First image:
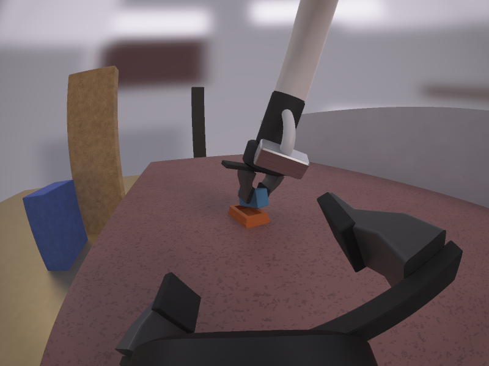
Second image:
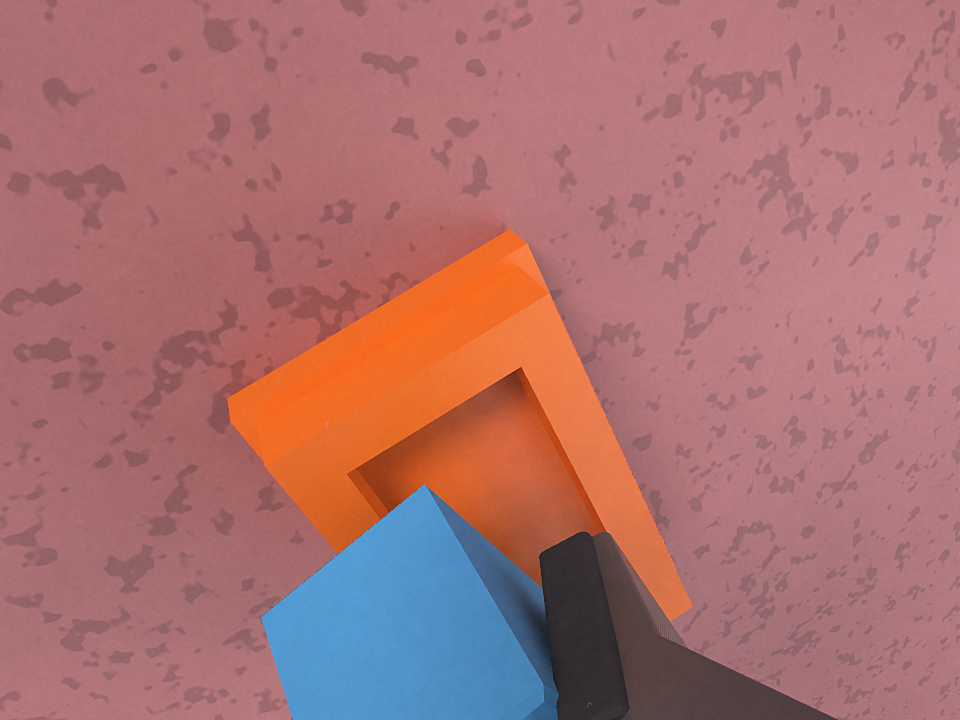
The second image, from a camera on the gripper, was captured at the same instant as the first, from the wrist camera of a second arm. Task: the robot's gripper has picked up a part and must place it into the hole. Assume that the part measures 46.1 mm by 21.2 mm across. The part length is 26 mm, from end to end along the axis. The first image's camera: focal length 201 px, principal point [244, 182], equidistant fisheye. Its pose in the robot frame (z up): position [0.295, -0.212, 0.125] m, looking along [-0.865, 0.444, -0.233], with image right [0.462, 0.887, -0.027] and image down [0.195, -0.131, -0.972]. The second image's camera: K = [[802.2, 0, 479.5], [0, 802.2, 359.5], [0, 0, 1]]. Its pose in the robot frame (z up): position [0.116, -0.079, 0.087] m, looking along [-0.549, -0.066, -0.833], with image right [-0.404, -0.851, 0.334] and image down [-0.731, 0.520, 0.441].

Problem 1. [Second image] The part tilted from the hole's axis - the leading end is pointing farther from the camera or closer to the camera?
Closer
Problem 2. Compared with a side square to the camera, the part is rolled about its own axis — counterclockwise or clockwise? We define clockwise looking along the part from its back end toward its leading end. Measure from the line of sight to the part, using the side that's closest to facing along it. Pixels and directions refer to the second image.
Counterclockwise
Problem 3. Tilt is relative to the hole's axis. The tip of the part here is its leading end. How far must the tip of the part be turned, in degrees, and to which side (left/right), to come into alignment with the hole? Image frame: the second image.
3 degrees, right
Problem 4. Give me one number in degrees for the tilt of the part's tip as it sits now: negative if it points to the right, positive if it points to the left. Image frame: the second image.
+3°
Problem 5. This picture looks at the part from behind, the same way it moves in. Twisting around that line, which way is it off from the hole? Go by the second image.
Counterclockwise.
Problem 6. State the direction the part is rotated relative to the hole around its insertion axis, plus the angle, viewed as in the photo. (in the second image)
counterclockwise, 9°
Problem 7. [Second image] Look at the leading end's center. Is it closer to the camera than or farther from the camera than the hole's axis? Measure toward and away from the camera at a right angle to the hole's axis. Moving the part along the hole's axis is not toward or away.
Farther
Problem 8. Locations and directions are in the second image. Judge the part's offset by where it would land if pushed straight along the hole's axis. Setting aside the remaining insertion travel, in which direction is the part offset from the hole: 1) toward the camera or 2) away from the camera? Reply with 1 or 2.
2
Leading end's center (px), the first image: [253, 205]
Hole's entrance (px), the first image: [247, 209]
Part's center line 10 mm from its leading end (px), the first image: [253, 199]
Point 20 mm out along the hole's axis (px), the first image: [247, 197]
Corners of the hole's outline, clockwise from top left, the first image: [234, 206], [246, 203], [262, 212], [248, 216]
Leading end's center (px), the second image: [449, 620]
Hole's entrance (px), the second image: [515, 548]
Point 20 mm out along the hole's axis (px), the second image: [586, 669]
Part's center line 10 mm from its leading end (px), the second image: [486, 689]
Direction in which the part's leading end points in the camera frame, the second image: [-0.44, -0.54, 0.72]
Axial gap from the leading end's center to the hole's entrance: 4 mm
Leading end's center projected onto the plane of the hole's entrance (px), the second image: [439, 595]
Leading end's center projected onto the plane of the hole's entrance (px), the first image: [253, 208]
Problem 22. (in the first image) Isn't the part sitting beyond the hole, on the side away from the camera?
Yes
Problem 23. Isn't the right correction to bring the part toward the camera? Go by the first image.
Yes
